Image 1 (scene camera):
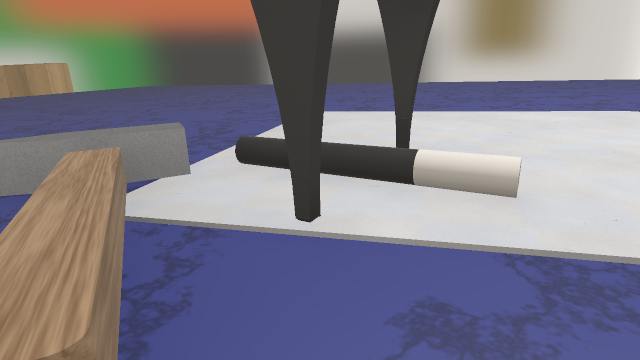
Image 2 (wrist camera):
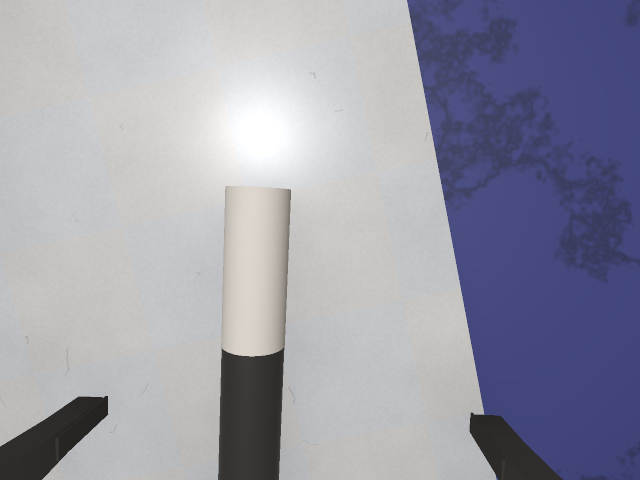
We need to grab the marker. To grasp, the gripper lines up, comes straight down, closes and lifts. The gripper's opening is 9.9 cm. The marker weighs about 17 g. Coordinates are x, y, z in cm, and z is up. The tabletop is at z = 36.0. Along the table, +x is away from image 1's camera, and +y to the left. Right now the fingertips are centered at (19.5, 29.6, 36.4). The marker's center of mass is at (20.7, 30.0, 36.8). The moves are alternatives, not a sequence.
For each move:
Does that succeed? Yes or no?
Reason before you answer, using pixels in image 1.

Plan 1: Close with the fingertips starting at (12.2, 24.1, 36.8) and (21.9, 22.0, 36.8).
Open fingertips: (604, 233) and (510, 151)
Their height above the table: 0.8 cm
Way in: clear.
Between the pads: nothing. They close 0.4 cm to the side of it.
Answer: No

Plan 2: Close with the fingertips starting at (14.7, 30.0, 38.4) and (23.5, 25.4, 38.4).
Open fingertips: (372, 160) and (436, 118)
Their height above the table: 2.4 cm
Way in: clear.
Between the pads: nothing. They close 0.8 cm short of it.
Answer: No

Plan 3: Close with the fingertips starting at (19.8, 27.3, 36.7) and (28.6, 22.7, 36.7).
Open fingertips: (417, 165) and (453, 130)
Their height above the table: 0.7 cm
Way in: a finger hits the marker at (419, 151).
Answer: No

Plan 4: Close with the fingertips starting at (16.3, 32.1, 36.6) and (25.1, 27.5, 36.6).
Open fingertips: (312, 197) and (391, 145)
Their height above the table: 0.6 cm
Way in: clear.
The fingers overlap it by 1.0 cm from their tips.
Width at the pads: 1.5 cm
Once gripped, the pads press on it head-on.
Weight: about 17 g
Center of mass: (357, 161), 0.1 cm horizontally from the middle of where it's gripped
The pads can hold that.
Answer: Yes

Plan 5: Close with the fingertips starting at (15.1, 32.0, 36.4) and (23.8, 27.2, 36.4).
Open fingertips: (313, 215) and (400, 153)
Their height above the table: 0.4 cm
Way in: clear.
The fingers overlap it by 1.2 cm from their tips.
Width at the pads: 1.5 cm
Once gripped, the pads press on it head-on.
Weight: about 17 g
Center of mass: (357, 161), 0.9 cm horizontally from the middle of where it's gripped
The pads can hold that.
Answer: Yes

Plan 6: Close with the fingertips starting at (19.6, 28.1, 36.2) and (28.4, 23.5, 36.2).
Open fingertips: (399, 179) and (441, 139)
Their height above the table: 0.2 cm
Way in: a finger hits the marker at (405, 150).
Answer: No
